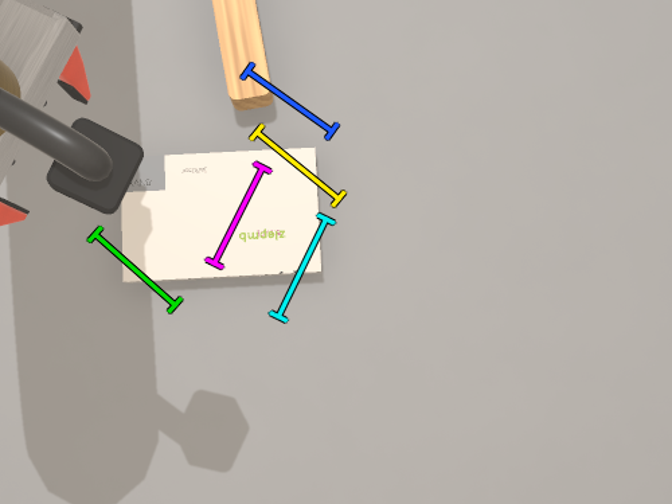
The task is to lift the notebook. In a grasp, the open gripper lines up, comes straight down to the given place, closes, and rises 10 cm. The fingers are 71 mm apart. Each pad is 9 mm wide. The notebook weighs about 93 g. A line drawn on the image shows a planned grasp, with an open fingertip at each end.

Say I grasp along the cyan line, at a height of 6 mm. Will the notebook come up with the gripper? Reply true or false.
false
